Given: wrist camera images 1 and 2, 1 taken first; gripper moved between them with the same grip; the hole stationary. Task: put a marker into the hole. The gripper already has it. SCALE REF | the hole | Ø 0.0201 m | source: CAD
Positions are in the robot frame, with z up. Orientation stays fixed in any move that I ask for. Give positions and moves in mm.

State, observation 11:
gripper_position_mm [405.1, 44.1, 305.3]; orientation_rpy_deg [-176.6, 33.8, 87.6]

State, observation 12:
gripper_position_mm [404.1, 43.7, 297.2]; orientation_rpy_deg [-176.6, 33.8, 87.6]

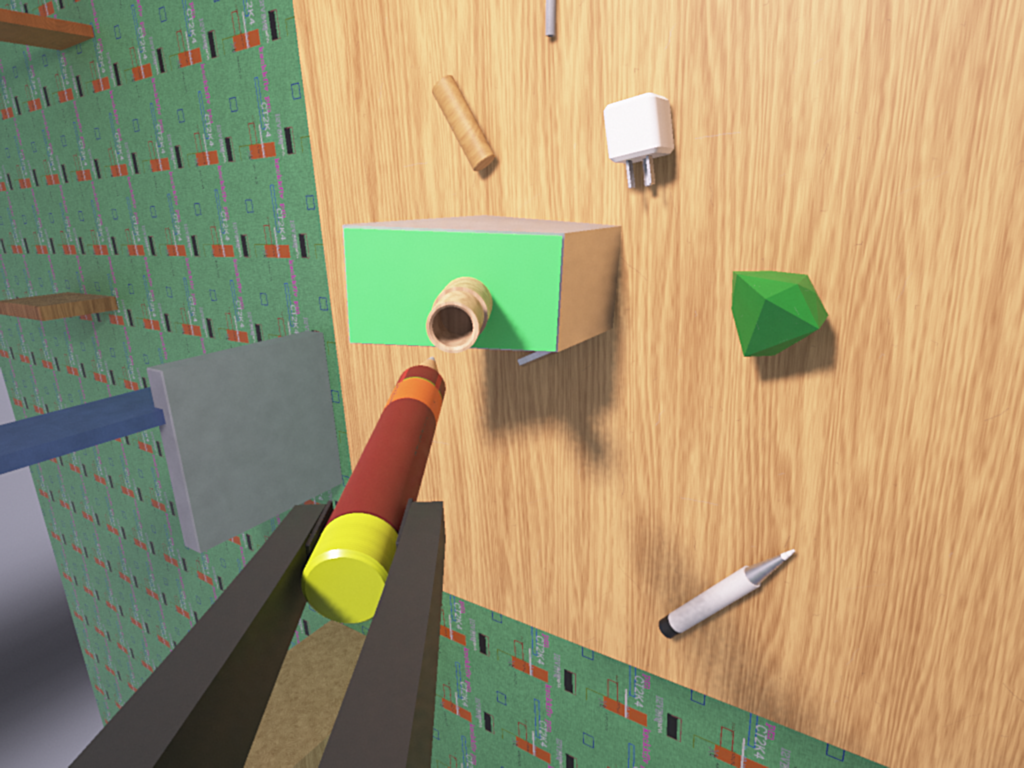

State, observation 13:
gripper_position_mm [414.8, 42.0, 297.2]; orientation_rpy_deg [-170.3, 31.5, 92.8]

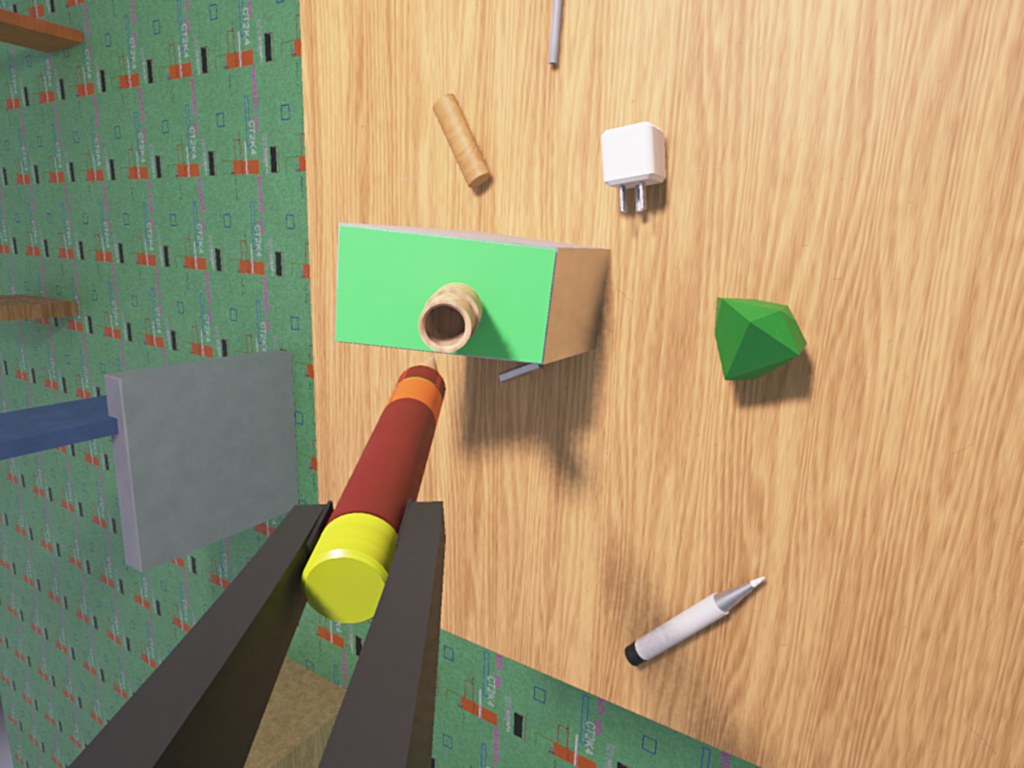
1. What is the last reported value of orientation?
[-170.3, 31.5, 92.8]

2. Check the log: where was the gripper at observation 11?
[405.1, 44.1, 305.3]

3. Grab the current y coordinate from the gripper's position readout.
42.0

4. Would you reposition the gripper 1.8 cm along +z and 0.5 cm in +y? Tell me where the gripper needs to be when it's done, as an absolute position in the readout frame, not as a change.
[414.8, 47.0, 315.2]
